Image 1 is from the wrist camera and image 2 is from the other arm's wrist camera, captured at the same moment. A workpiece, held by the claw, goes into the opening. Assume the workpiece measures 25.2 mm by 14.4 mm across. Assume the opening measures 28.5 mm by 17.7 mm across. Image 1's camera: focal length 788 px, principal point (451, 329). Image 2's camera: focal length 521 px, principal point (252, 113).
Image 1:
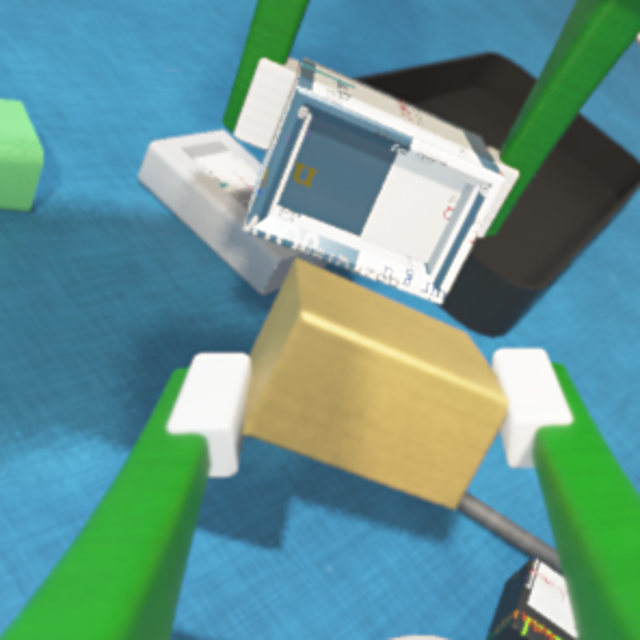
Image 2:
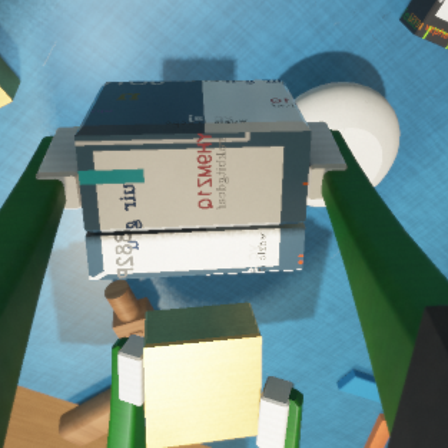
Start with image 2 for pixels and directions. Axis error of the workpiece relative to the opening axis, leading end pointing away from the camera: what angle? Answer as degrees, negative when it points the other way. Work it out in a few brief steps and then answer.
Leading end at (201, 321)
20 mm back along its center line: (201, 401)
If it were straight, that would be at (202, 388)
The difference has a component of 14.1 px nearer to the camera
At about 3.6 px/mm, that's 14.1 / 3.6 = 3.9 mm
Its back end leans asin(3.9 / 20) = 11° that way, so its leading end points further from the camera
=> +11
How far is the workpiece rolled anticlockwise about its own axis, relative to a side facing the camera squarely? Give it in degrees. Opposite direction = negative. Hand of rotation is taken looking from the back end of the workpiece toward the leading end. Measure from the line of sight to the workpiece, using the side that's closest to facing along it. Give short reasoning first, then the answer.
Across its leading end, its midline runs from (146, 326) to (253, 316)
Square to the camera, that would run from (147, 324) to (254, 319)
So it's rolled about 4° clockwise
=> -4
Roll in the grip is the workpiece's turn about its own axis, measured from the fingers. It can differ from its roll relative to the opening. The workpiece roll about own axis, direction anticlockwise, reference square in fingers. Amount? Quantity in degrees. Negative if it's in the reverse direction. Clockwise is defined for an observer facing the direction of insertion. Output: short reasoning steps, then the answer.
Across its leading end, its midline runs from (146, 326) to (253, 316)
Square in the fingers, that would run from (152, 313) to (252, 330)
So it's rolled about 27° clockwise
=> -27
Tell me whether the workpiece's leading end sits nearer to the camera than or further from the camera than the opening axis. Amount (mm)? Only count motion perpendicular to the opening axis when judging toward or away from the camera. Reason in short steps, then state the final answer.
Image 2: leading end at (201, 321), opening at (197, 235)
Image 1: leading end at (360, 342), opening at (375, 205)
Let g be the gap along the axis, d the offset away from image 2's camera, and s the offset to the right in image 2
s ≈ 0.4 mm
In image 2 it looks 19.1 mm out along the axis: 0.84 g - 0.55 d = 19.1
In image 1 it looks 17.8 mm out along the axis: 0.34 g + 0.81 d + 0.48 s = 17.8
Solving: g = 29.0 mm, d = 9.6 mm
=> further, 9.6 mm
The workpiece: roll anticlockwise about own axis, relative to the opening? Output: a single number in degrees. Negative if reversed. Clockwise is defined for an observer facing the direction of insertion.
-4
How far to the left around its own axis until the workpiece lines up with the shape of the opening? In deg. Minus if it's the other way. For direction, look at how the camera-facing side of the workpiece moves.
+4
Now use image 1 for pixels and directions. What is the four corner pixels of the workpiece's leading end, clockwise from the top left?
(297, 261), (460, 333), (417, 415), (254, 351)
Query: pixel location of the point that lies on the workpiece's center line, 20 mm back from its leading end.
(378, 400)
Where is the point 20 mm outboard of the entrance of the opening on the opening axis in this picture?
(381, 254)
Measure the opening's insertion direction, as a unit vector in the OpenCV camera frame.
[-0.13, -0.48, 0.87]
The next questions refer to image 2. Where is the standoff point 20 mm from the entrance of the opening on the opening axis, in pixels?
(199, 319)
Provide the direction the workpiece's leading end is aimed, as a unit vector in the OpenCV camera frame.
[0.01, -0.99, -0.16]
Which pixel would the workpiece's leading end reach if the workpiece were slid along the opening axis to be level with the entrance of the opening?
(199, 209)
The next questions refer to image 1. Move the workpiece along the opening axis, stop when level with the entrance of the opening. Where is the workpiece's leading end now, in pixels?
(354, 256)
